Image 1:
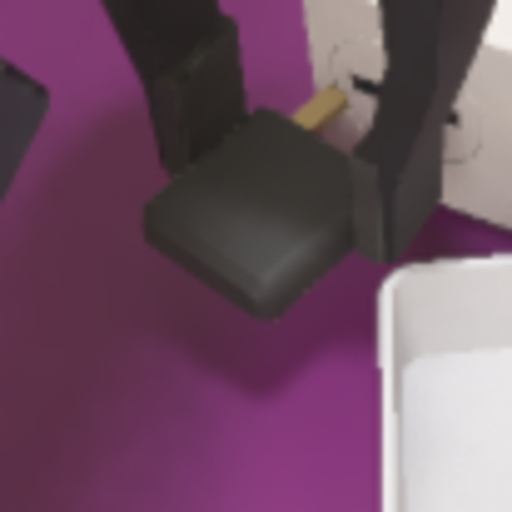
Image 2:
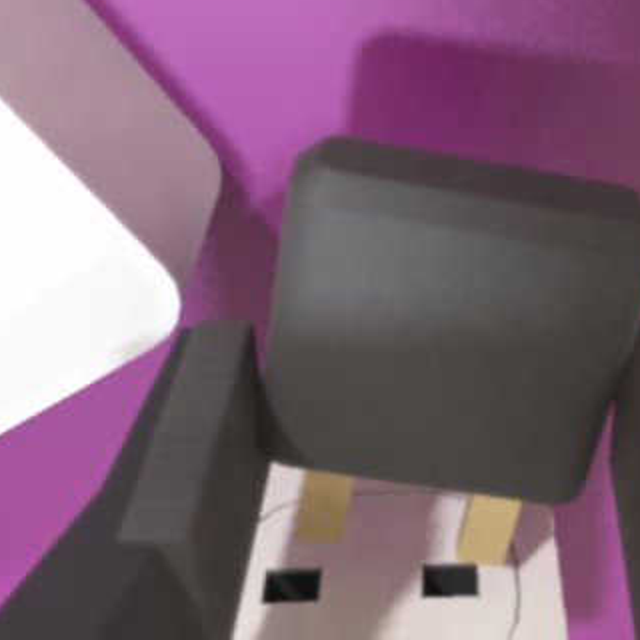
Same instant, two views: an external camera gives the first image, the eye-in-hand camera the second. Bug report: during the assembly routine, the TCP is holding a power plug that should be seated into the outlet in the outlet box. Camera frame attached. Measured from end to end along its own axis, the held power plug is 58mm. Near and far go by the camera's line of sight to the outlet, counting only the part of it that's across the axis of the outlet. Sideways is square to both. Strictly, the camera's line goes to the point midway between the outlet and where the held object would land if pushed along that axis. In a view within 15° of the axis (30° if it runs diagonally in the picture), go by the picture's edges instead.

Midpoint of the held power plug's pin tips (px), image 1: (374, 116)
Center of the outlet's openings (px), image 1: (405, 100)
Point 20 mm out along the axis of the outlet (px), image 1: (361, 156)
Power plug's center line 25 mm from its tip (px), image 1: (301, 180)
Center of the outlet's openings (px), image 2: (371, 582)
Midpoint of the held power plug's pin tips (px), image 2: (399, 543)
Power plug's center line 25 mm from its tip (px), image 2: (432, 404)
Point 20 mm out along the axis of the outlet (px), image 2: (363, 480)
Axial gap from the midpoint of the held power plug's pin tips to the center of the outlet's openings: 7.3 mm
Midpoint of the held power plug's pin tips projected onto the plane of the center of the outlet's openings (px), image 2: (400, 579)
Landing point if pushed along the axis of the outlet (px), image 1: (390, 96)
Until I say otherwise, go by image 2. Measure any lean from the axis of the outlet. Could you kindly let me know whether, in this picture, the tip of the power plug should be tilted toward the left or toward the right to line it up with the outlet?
The tip should be tilted toward the right.
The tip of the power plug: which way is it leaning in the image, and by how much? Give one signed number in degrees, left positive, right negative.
11.6°
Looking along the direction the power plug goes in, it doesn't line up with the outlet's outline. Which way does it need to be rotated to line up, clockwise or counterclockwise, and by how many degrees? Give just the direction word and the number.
counterclockwise 2.3
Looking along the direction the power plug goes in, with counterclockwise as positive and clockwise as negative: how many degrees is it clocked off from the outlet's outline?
-2.3°
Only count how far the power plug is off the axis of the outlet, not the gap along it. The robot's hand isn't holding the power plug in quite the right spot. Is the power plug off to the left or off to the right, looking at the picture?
It's off to the right.
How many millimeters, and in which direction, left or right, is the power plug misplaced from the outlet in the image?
4.1 mm, right
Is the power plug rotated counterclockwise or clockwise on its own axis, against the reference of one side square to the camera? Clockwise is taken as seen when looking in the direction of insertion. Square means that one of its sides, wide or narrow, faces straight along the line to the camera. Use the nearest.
Counterclockwise
